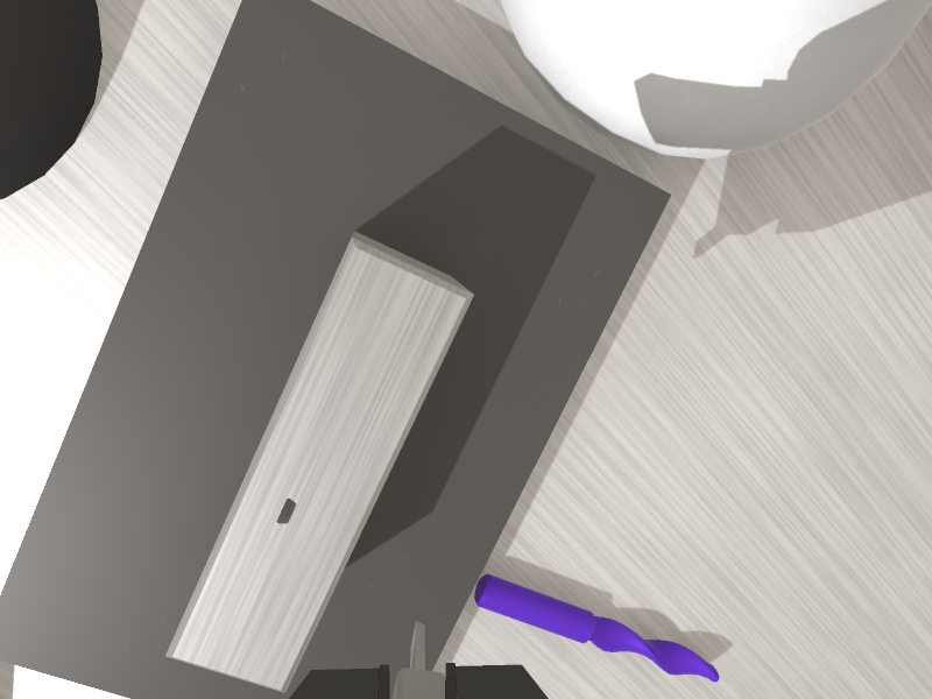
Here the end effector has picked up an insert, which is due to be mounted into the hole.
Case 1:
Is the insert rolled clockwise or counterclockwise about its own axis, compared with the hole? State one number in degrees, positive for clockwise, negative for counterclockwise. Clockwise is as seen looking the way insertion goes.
-15
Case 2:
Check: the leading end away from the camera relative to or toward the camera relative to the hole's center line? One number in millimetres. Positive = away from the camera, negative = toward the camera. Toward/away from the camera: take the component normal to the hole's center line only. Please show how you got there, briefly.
Leading end at [417, 635], hole at [287, 512]
Gap along the axis ≈ 23.8 mm
Pushed straight in, it lands at [406, 547]
Its miss has a component of 35.3 px away from the camera
Scale that way ≈ 5.79 px/mm
Offset = 35.3 / 5.79 = 6.1 mm
Answer: 6.1
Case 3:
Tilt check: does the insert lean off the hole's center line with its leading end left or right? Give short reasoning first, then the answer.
Leading end at [417, 635]
10 mm back along its center line: [417, 684]
If it were straight, that would be at [424, 686]
The difference has a component of 7.0 px left
At about 8.58 px/mm, that's 7.0 / 8.58 = 0.8 mm
Its back end leans asin(0.8 / 10) = 5° that way, so its leading end points right
Answer: right
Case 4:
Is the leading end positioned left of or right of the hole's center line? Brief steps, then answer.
Leading end at [417, 635], hole at [287, 512]
Gap along the axis ≈ 23.8 mm
Pushed straight in, it lands at [406, 547]
Its miss has a component of 121.1 px right
Scale that way ≈ 6.31 px/mm
Offset = 121.1 / 6.31 = 19.2 mm
Answer: right
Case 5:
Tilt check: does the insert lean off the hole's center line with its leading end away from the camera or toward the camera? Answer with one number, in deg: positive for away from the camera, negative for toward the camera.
2
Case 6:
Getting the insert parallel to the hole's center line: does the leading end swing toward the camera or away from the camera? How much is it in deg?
toward, 2 degrees
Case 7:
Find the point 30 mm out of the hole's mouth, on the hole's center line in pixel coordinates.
[259, 622]
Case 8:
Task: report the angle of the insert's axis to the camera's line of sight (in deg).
32 degrees
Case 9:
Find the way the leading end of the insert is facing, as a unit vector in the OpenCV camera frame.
[-0.07, -0.16, 0.98]
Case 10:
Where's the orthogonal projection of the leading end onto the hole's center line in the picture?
[266, 594]
